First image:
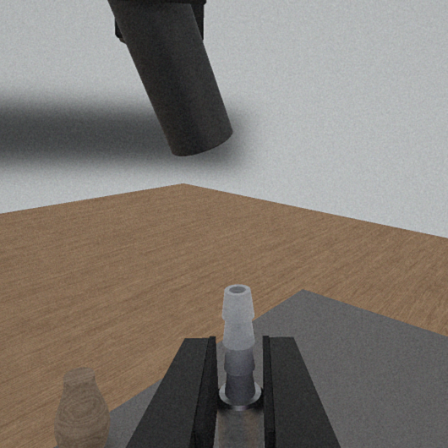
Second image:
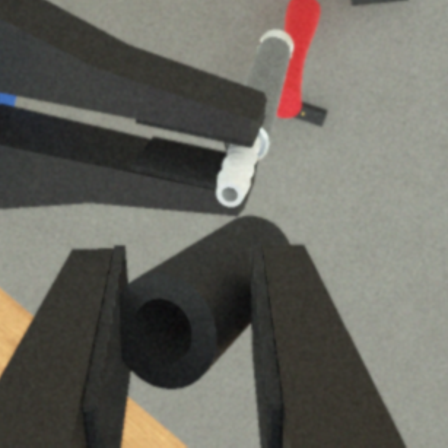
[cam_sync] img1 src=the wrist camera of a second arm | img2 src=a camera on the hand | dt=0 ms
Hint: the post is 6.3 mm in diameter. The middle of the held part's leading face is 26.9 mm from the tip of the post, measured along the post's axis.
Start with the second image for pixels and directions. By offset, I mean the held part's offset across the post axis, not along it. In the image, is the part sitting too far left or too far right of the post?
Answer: Right
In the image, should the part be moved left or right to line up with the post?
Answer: Left
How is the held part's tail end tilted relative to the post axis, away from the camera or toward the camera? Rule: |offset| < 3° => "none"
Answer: Toward
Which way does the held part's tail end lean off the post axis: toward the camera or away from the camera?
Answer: Toward
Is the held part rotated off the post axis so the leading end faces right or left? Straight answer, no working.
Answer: Right
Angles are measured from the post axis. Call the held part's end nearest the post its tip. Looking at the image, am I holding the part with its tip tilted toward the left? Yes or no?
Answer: No
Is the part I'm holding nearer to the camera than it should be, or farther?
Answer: It's nearer than it should be.
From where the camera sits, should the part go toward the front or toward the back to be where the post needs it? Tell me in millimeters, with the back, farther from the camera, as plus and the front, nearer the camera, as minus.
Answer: +6.7 mm
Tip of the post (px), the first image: x=237, y=289
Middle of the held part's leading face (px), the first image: x=202, y=142
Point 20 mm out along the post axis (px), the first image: x=234, y=185
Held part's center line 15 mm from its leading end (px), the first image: x=172, y=61
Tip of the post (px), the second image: x=229, y=194
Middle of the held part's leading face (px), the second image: x=253, y=256
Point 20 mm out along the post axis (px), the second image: x=210, y=255
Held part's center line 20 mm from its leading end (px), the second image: x=205, y=295
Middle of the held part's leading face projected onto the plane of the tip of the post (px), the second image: x=271, y=173
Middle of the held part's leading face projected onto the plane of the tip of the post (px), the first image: x=209, y=275
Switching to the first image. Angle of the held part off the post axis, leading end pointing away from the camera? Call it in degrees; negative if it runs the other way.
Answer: 11.9
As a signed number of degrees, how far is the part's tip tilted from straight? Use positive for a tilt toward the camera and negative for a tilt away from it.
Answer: -11.9°
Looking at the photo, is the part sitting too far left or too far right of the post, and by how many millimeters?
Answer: Too far left, 5.5 mm
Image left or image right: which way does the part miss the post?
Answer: Image left
